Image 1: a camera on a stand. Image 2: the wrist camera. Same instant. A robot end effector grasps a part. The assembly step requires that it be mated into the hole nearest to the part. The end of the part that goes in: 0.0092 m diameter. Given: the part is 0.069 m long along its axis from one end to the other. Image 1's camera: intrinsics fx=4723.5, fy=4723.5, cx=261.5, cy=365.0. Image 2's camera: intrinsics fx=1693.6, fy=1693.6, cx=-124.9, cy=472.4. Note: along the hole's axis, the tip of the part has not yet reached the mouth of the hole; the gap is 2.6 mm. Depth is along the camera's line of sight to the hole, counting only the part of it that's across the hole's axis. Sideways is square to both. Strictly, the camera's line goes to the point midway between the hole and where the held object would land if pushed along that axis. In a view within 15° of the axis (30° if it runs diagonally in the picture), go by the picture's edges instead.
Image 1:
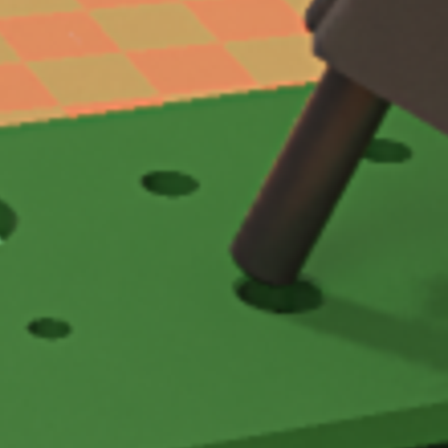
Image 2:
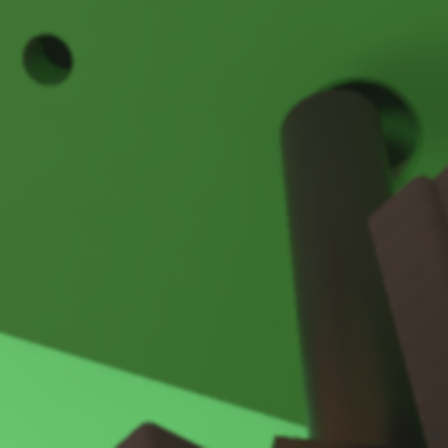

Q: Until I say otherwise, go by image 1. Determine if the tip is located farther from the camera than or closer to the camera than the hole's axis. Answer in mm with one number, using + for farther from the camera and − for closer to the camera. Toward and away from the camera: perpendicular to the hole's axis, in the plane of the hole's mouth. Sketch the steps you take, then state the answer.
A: Image 1: tip at (259, 269), hole at (281, 290)
Image 2: tip at (329, 126), hole at (357, 139)
Let g be the gap along the axis, d the offset away from image 1's camera, and s the offset to the right in image 1
s ≈ -2.9 mm
In image 1 it looks 2.4 mm out along the axis: 0.89 g + 0.45 d = 2.4
In image 2 it looks 0.2 mm out along the axis: 0.38 g - 0.9 d + 0.24 s = 0.2
Solving: g = 2.6 mm, d = 0.1 mm
So: 0.1
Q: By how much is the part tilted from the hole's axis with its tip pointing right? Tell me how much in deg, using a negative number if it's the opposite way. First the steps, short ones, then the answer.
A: Tip at (259, 269)
20 mm back along its center line: (331, 136)
If it were straight, that would be at (272, 121)
The difference has a component of 60.1 px right
At about 8.29 px/mm, that's 60.1 / 8.29 = 7.2 mm
Its rear end leans asin(7.2 / 20) = 21° that way, so its tip points left
So: -21
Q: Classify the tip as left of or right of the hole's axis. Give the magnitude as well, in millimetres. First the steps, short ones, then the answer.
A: Tip at (259, 269), hole at (281, 290)
Gap along the axis ≈ 2.6 mm
Pushed straight in, it lands at (257, 288)
Its miss has a component of 23.6 px left
Scale that way ≈ 8.15 px/mm
Offset = 23.6 / 8.15 = 2.9 mm
So: 2.9 mm left
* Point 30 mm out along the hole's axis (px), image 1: (301, 68)
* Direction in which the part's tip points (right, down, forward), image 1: [-0.43, 0.79, 0.43]
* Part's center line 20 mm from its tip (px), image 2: (347, 256)
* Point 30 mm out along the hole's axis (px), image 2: (283, 264)
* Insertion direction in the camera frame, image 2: [0.42, -0.49, 0.77]
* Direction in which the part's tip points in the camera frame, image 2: [0.12, -0.70, 0.71]
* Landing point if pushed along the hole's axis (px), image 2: (335, 117)
